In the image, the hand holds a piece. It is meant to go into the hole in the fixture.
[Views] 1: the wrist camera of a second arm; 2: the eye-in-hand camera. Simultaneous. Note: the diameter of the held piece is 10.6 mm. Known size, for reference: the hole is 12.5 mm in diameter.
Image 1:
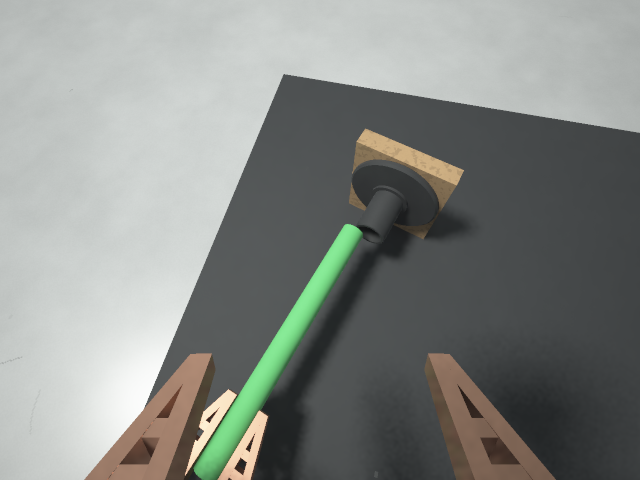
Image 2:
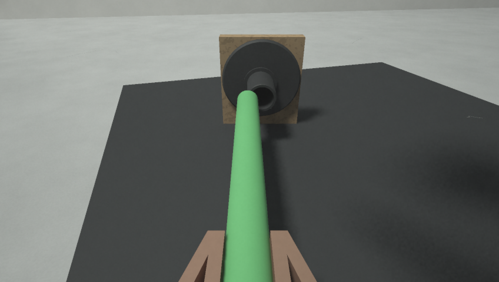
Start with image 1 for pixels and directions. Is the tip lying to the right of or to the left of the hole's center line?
left
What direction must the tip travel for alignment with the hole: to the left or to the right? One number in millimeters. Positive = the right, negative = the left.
7
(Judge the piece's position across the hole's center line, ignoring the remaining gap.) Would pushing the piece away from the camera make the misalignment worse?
Yes
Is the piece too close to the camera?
No.
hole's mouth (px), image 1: (369, 234)
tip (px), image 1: (353, 231)
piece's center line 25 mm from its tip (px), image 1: (328, 273)
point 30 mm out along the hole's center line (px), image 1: (339, 286)
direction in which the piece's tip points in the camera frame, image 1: [0.50, -0.78, 0.36]
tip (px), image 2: (247, 100)
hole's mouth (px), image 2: (261, 98)
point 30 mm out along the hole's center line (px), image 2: (265, 125)
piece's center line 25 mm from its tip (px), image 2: (247, 122)
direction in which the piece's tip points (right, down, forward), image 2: [0.00, -0.51, 0.86]
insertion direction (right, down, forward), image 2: [0.00, -0.51, 0.86]
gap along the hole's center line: 2 mm
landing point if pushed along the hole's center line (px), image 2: (247, 98)
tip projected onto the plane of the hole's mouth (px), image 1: (355, 227)
